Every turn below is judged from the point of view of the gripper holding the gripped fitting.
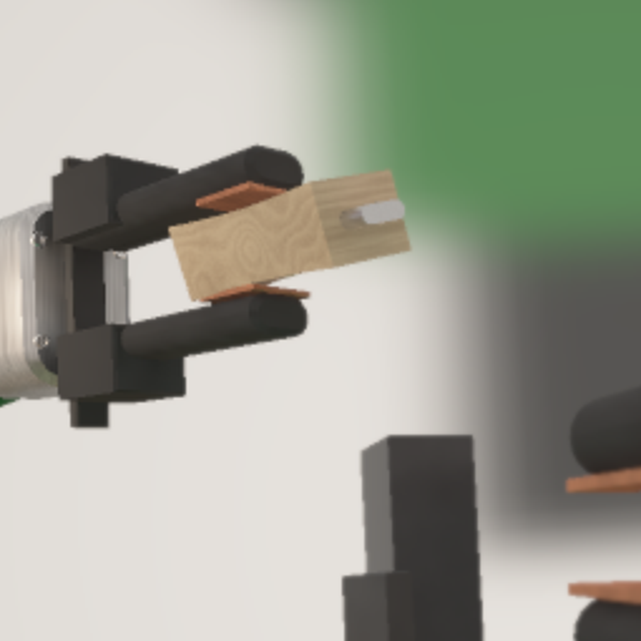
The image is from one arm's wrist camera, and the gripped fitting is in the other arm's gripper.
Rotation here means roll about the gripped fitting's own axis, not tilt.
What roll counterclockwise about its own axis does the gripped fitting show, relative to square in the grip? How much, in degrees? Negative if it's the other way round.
-18
